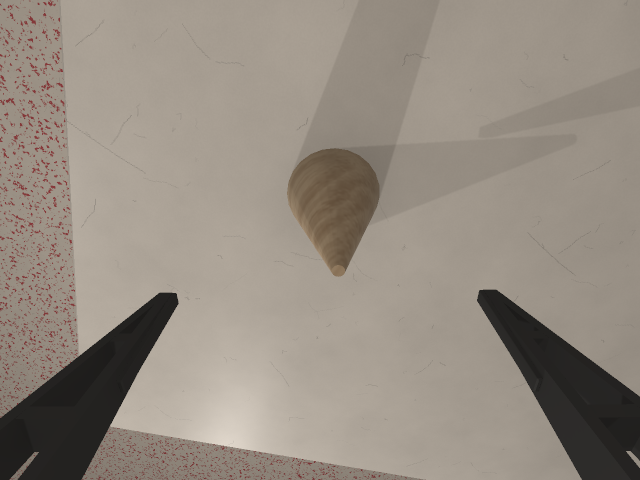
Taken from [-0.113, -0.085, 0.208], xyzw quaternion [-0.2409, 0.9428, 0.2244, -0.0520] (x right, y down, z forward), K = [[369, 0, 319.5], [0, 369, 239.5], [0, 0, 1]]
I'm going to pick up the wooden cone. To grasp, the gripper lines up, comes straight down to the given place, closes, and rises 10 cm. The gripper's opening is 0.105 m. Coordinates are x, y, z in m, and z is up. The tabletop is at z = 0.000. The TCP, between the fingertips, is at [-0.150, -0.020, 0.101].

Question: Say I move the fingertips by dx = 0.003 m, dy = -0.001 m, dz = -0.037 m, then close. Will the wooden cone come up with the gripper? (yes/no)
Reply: yes

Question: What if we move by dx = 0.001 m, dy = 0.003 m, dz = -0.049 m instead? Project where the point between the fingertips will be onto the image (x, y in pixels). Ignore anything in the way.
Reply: [321, 238]

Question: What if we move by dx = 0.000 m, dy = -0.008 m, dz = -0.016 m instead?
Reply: [336, 257]
